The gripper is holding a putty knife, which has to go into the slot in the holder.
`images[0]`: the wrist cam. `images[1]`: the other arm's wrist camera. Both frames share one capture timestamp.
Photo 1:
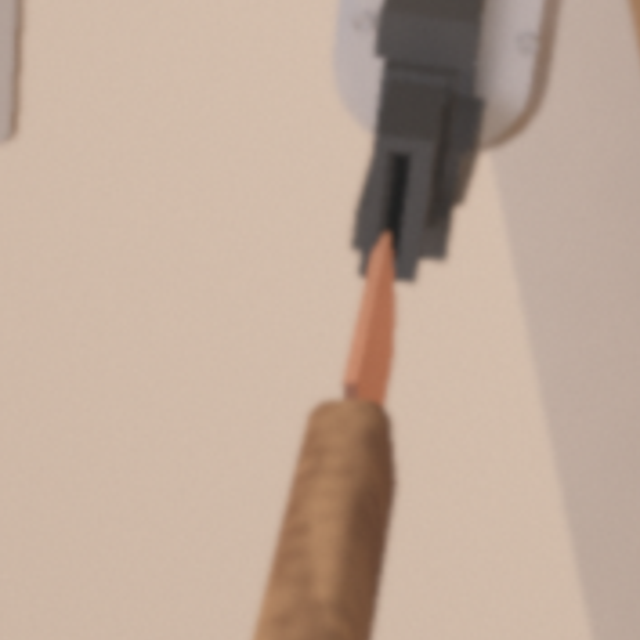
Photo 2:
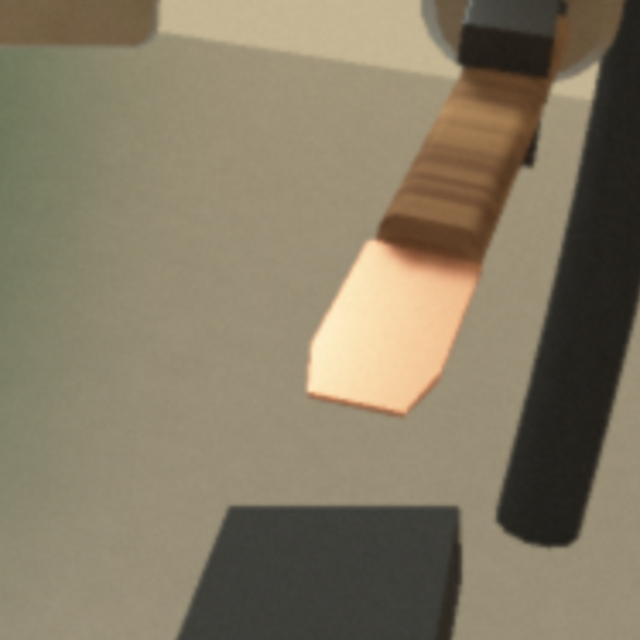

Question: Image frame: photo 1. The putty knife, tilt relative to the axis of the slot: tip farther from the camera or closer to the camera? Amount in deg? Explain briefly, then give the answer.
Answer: Tip at (390, 270)
50 mm back along its center line: (327, 575)
If it were straight, that would be at (331, 533)
The difference has a component of 44.3 px farther from the camera
At about 8.81 px/mm, that's 44.3 / 8.81 = 5.0 mm
Its tail end leans asin(5.0 / 50) = 6° that way, so its tip points closer to the camera
Answer: closer, 6°
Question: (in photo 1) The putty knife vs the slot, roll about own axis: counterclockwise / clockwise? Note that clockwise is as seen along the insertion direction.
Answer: counterclockwise
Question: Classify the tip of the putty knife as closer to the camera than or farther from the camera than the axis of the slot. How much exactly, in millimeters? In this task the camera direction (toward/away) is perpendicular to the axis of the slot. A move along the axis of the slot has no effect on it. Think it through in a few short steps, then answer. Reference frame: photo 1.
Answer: Photo 1: tip at (390, 270), slot at (395, 210)
Photo 2: tip at (355, 404), slot at (346, 541)
Let g be the gap along the axis, d the offset away from photo 1's camera, and s the offset to the right in photo 1
s ≈ 1.0 mm
In photo 1 it looks 7.3 mm out along the axis: 0.46 g + 0.89 d = 7.3
In photo 2 it looks 13.6 mm out along the axis: 0.67 g + 0.27 d - 0.69 s = 13.6
Solving: g = 22.8 mm, d = -3.6 mm
Answer: closer, 3.6 mm
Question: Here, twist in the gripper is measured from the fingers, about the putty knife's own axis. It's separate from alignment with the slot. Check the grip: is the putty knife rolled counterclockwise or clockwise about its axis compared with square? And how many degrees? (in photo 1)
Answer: 0°
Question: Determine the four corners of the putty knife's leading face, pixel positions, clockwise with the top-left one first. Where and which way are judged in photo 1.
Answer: (384, 232), (390, 232), (396, 306), (390, 307)
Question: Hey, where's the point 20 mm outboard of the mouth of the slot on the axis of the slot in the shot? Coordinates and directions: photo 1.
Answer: (378, 282)
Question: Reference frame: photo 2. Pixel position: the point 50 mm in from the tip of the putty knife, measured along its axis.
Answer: (457, 187)
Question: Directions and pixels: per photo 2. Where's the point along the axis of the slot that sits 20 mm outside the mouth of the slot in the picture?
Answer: (382, 410)
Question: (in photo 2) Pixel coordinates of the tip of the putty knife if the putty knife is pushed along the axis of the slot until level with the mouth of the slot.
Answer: (310, 553)
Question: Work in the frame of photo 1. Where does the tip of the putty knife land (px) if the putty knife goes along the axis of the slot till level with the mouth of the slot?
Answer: (408, 188)
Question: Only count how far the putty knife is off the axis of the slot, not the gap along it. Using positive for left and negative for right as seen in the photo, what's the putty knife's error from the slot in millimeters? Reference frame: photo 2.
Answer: +3.0 mm
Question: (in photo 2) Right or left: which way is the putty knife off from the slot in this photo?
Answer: It's off to the left.
